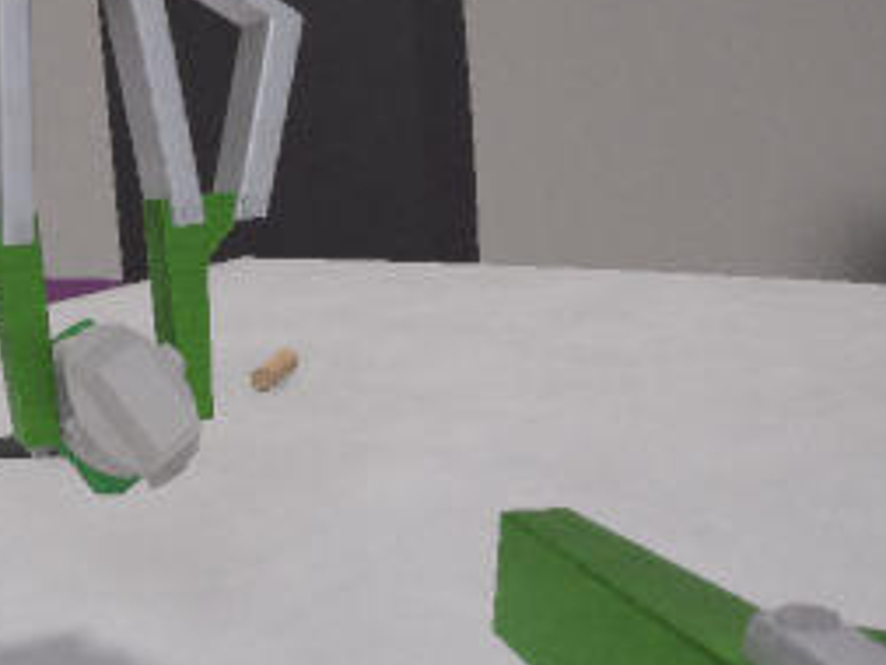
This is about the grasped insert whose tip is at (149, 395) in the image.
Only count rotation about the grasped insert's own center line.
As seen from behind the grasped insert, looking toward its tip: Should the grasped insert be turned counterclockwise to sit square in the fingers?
yes
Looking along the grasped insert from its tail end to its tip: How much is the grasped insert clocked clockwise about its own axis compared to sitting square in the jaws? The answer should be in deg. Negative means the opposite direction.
29.5
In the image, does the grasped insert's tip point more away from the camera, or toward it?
toward
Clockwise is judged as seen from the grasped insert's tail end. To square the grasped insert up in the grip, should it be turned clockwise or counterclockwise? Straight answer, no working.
counterclockwise
